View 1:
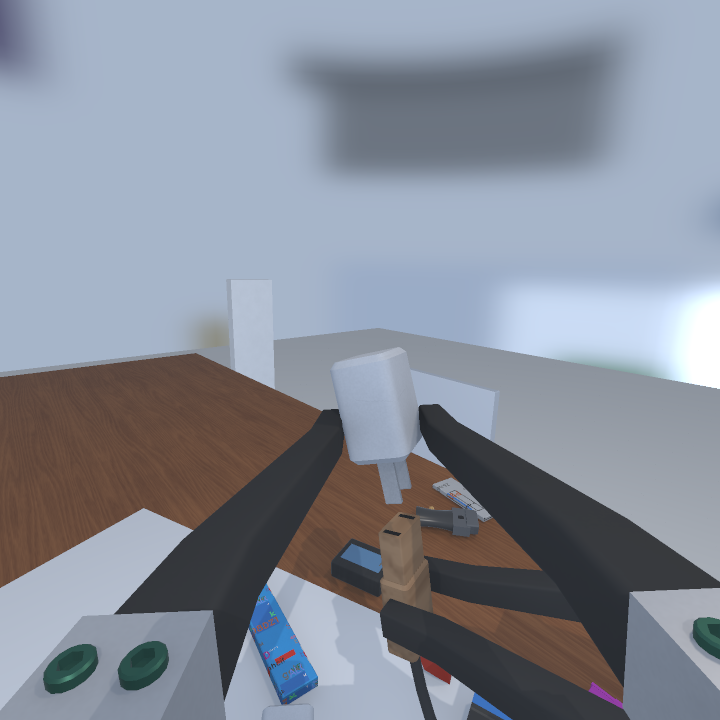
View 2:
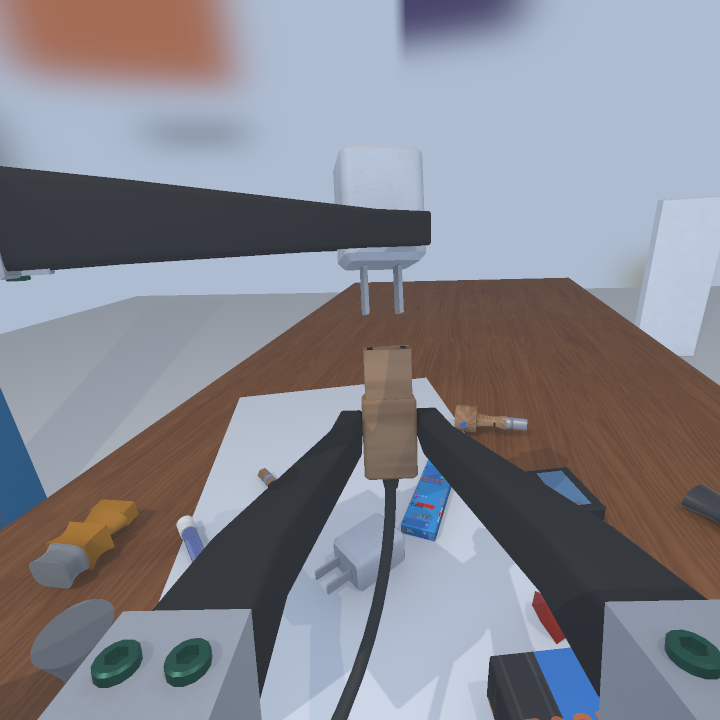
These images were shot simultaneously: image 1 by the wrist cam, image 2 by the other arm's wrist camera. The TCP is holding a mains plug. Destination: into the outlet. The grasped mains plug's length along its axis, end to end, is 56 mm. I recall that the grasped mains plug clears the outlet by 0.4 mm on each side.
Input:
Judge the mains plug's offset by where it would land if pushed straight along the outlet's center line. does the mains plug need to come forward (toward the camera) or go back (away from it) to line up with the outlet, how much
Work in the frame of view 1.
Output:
back, 2.0 mm
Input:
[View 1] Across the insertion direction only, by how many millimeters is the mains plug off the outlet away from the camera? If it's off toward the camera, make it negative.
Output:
-2.0 mm
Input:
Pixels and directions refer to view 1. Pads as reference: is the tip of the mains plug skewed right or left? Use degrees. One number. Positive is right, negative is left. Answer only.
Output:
10
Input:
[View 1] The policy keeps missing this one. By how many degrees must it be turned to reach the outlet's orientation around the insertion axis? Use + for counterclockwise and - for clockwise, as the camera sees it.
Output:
-11°
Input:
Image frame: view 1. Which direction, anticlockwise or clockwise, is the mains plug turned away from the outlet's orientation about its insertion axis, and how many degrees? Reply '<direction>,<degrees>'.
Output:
anticlockwise,11
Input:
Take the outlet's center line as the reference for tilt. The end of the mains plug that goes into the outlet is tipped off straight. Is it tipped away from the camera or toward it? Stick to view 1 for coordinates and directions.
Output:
toward
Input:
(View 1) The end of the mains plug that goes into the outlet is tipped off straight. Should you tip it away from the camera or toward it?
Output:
away
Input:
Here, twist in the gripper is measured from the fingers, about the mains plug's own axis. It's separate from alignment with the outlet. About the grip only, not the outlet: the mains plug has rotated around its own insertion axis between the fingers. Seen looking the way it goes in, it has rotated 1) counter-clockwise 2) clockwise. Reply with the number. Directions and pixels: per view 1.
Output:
2
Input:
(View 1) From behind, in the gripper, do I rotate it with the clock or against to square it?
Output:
against
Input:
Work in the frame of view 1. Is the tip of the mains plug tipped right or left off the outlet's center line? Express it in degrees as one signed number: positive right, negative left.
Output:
6
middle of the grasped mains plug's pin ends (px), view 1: (399, 495)
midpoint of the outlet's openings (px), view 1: (399, 524)
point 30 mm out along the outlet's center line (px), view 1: (391, 451)
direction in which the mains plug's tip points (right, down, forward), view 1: [0.22, 0.98, 0.05]
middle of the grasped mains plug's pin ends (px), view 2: (382, 314)
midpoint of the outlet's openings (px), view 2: (386, 347)
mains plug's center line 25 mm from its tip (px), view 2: (379, 245)
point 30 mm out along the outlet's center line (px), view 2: (383, 266)
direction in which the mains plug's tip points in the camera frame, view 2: [0.05, 1.00, 0.06]
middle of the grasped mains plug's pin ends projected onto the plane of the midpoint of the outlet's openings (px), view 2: (383, 348)
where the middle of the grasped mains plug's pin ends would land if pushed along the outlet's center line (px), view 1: (402, 526)
